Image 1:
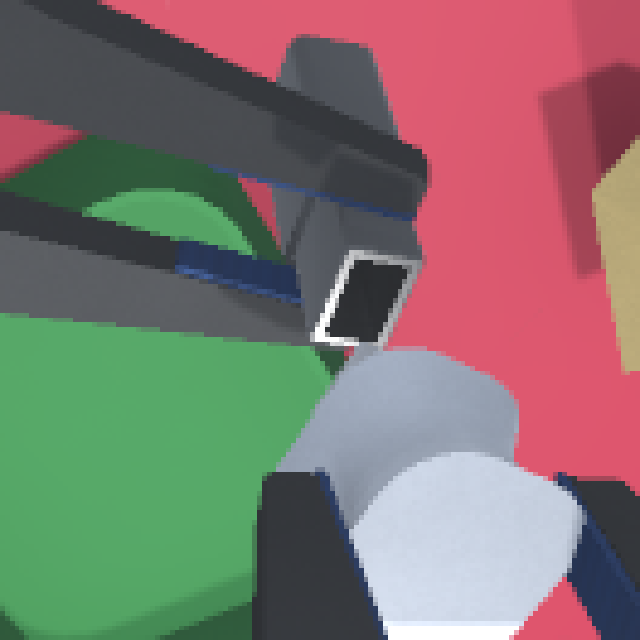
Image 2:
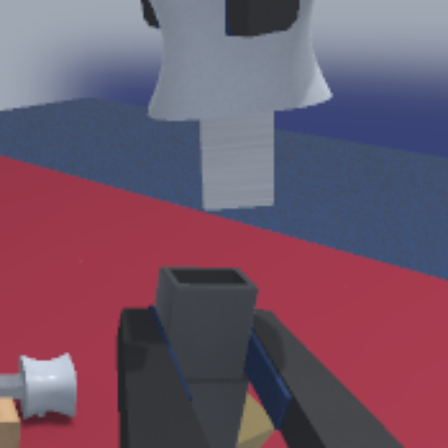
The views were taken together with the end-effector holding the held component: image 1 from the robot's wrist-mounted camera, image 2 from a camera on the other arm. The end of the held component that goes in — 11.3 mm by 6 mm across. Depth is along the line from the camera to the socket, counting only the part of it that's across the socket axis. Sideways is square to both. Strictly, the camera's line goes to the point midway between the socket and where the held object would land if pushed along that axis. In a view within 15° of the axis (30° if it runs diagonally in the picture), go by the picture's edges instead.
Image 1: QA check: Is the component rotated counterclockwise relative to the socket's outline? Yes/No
No
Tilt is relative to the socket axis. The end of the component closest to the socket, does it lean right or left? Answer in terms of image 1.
It leans left.
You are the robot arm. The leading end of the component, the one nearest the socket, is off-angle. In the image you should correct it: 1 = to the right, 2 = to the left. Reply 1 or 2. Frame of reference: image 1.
1
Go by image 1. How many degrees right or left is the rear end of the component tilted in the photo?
6° right.
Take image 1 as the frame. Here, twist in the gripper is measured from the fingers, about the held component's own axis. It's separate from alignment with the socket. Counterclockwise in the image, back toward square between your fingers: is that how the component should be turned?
Yes
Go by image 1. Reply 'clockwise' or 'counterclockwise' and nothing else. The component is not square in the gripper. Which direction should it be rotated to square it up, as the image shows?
counterclockwise
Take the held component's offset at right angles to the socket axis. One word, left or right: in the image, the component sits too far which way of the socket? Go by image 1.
left
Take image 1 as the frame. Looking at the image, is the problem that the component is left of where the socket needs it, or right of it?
It's left of it.
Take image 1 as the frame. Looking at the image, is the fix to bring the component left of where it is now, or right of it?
The fix is to bring it right.
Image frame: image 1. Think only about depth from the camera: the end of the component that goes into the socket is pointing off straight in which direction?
Away from the camera
